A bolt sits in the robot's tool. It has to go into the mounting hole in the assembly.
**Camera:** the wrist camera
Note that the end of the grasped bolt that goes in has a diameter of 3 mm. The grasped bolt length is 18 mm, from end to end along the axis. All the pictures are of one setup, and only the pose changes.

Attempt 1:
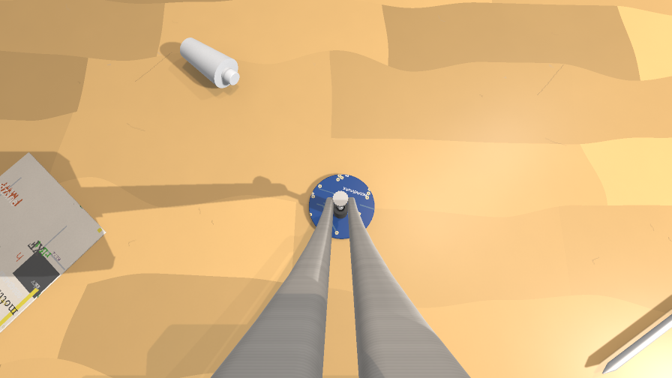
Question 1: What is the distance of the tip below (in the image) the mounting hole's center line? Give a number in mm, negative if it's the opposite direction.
0
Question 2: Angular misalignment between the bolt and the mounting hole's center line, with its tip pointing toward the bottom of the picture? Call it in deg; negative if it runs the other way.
0
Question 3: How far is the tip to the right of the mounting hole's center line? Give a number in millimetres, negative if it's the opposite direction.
0
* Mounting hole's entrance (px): [340, 207]
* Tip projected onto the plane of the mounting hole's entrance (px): [340, 207]

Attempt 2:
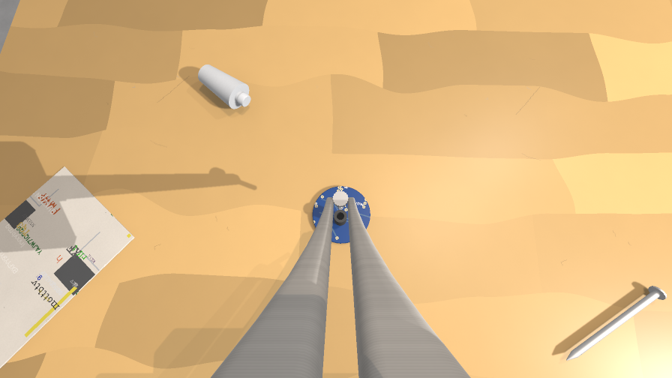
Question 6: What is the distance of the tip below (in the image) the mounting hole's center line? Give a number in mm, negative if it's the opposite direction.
0
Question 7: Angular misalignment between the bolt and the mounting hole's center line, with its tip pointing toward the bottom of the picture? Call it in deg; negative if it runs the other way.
0
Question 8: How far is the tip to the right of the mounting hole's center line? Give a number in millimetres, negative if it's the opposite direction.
0
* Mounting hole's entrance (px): [340, 216]
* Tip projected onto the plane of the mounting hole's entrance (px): [340, 216]

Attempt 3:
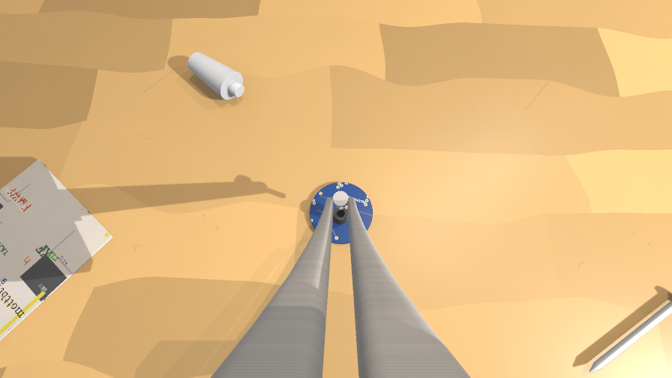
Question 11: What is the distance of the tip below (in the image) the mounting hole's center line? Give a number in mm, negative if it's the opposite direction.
-1
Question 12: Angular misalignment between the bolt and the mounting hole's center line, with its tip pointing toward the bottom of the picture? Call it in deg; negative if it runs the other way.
-2
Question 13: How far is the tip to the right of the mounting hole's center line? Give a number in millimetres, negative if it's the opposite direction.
0
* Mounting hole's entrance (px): [340, 213]
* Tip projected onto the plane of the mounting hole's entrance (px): [340, 211]

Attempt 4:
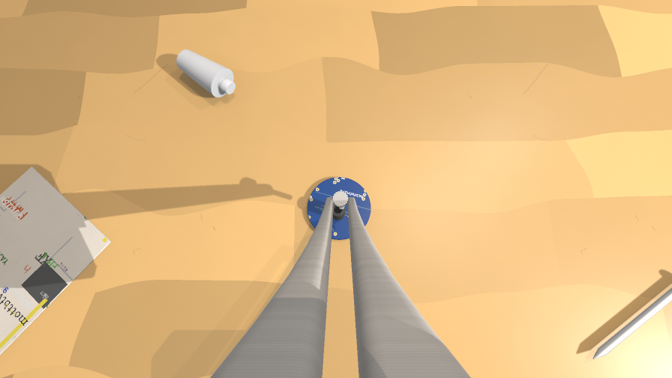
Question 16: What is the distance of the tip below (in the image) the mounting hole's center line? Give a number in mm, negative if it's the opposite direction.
0
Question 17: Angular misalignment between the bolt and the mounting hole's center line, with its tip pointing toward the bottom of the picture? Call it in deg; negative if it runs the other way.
-1
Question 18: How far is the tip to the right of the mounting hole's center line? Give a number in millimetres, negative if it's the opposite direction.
2
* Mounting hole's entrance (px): [338, 209]
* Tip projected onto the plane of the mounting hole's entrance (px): [341, 209]

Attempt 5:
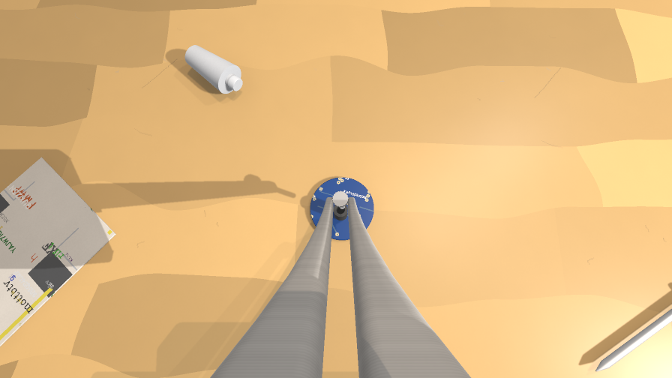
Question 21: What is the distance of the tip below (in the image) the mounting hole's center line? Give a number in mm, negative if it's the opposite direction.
0
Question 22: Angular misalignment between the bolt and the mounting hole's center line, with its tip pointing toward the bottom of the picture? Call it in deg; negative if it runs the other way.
-1
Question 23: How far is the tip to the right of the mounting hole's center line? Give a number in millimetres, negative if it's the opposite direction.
1
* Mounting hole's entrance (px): [340, 209]
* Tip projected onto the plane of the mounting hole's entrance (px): [342, 208]

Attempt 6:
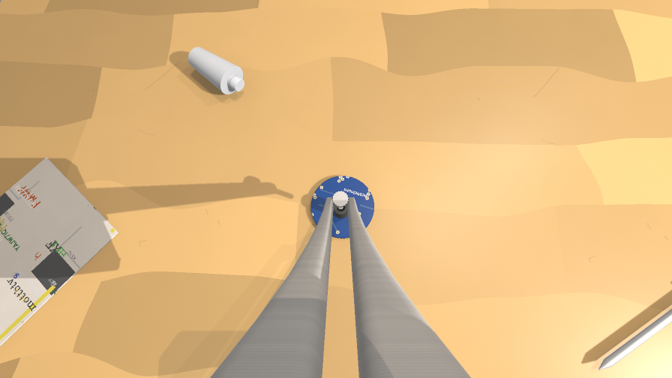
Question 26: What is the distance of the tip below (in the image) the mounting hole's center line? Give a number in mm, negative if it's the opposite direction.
1
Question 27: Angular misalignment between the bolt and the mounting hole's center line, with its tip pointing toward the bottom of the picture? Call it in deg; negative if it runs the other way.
-2
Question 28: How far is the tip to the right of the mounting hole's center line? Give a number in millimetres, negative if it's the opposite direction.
0
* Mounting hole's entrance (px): [340, 207]
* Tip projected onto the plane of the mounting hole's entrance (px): [340, 209]

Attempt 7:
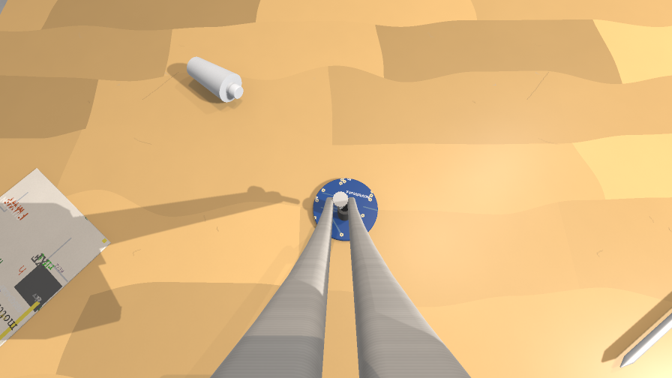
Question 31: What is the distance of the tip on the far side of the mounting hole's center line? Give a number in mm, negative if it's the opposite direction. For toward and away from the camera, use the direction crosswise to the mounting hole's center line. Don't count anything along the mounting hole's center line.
0
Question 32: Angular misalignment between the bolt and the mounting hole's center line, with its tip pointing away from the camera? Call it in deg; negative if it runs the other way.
9
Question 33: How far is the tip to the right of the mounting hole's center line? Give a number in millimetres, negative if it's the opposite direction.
-2
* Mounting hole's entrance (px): [344, 207]
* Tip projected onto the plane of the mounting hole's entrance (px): [340, 207]

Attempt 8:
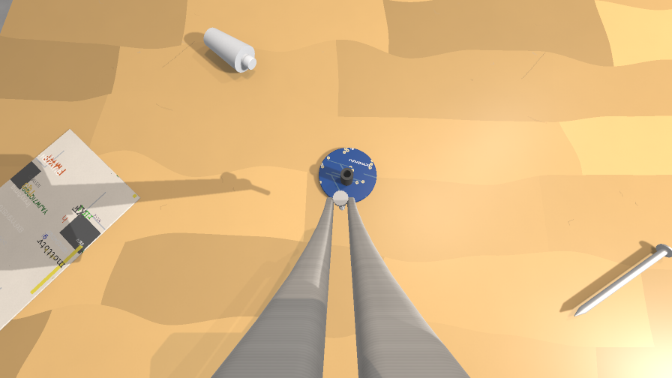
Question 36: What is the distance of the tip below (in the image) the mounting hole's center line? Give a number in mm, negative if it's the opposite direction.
24
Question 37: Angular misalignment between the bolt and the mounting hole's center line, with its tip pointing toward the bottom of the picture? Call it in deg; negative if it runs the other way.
2
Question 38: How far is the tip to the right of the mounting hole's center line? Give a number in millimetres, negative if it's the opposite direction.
-3
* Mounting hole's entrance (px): [347, 173]
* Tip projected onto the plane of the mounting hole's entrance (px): [341, 214]
